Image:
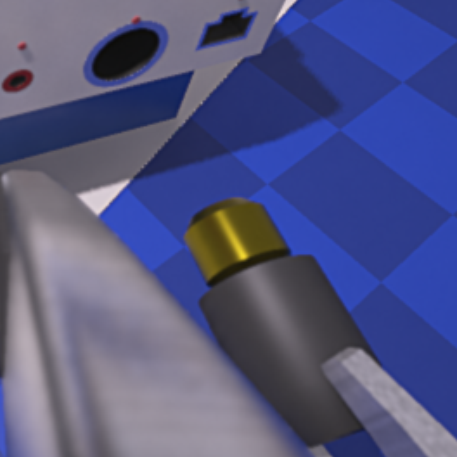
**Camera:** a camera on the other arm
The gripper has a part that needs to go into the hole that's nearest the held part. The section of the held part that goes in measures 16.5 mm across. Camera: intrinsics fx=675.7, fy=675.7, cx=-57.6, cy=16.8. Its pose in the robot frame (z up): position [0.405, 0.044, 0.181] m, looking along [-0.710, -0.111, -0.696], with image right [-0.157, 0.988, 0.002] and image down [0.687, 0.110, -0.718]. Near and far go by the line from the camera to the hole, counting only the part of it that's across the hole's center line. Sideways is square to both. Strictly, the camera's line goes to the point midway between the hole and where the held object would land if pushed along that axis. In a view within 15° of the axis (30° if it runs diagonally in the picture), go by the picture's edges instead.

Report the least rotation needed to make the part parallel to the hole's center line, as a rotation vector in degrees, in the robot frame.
[2, -4, 3]
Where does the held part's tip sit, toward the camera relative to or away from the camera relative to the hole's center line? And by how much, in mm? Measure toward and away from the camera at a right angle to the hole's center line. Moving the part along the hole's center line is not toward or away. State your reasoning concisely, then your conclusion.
Leading end at (217, 212), hole at (125, 55)
Gap along the axis ≈ 38.8 mm
Pushed straight in, it lands at (122, 69)
Its miss has a component of 10.4 px away from the camera
Scale that way ≈ 2.38 px/mm
Offset = 10.4 / 2.38 = 4.4 mm
Answer: 4.4 mm away
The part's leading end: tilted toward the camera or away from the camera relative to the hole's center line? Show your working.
Leading end at (217, 212)
30 mm back along its center line: (307, 376)
If it were straight, that would be at (321, 369)
The difference has a component of 1.3 px away from the camera
At about 1.05 px/mm, that's 1.3 / 1.05 = 1.2 mm
Its back end leans asin(1.2 / 30) = 2° that way, so its leading end points toward the camera
Answer: Toward
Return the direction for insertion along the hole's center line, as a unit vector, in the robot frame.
[-0.90, -0.44, 0.00]
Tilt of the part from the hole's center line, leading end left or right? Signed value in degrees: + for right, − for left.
5
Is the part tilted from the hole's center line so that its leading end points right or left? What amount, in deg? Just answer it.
5 deg right
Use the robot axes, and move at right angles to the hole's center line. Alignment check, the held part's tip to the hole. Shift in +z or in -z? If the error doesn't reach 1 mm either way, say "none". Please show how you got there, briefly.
Move right ≈ 2.5 mm, along [-0.38, 0.76, 0.52]
Move away from the camera ≈ -4.4 mm, along [-0.23, 0.47, -0.85]
z: 2.5 × 0.52 + -4.4 × -0.85 = 5.0 mm
Answer: +z
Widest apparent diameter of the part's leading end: 60 px
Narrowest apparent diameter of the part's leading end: 19 px
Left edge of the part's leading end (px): (190, 224)
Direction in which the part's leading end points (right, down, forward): [-0.24, -0.73, 0.64]
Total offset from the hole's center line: 5.0 mm
